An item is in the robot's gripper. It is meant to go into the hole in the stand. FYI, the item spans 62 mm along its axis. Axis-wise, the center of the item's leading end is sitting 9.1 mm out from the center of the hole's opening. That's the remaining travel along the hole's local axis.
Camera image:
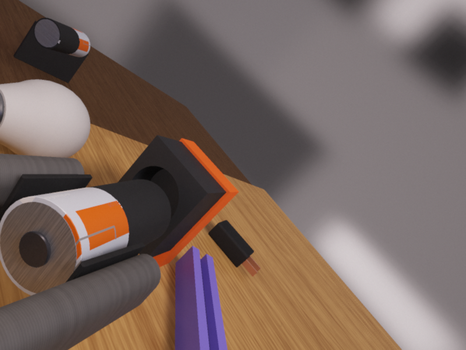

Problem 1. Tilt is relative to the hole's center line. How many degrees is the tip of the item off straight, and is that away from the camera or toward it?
6°, away from the camera

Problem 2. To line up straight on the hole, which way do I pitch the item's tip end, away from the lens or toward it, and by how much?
Toward the lens, 6°

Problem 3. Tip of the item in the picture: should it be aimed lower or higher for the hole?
lower
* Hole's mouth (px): (152, 196)
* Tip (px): (142, 210)
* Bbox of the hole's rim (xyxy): [128, 166, 178, 226]
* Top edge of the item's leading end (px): (138, 179)
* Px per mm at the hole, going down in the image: 1.8
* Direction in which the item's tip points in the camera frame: [0.24, -0.07, 0.97]
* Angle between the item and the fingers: 9°
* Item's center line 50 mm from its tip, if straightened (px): (52, 222)
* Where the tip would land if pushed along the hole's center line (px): (153, 209)
